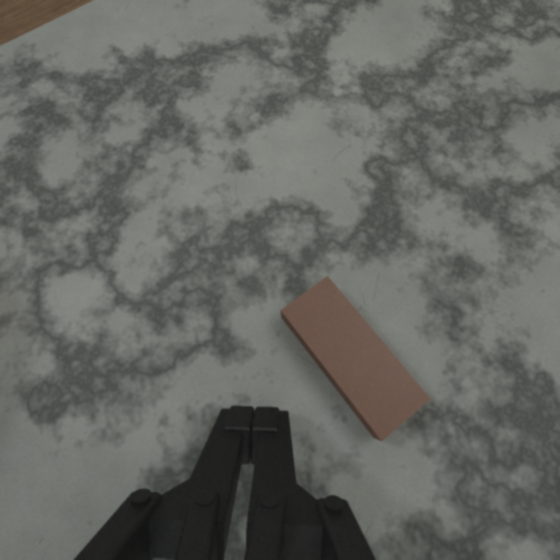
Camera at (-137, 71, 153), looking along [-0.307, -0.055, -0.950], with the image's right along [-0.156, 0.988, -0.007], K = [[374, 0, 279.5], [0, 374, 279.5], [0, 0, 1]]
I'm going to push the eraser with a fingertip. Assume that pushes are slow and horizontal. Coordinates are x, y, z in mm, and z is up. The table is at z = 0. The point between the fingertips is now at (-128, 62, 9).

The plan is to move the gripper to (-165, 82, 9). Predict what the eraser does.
It slides, and turns clockwise by about 35° (seen from above).

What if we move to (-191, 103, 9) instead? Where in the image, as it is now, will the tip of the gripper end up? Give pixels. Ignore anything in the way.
(379, 276)

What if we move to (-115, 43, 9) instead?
(193, 452)

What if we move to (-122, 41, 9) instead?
(191, 431)

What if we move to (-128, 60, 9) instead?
(247, 423)
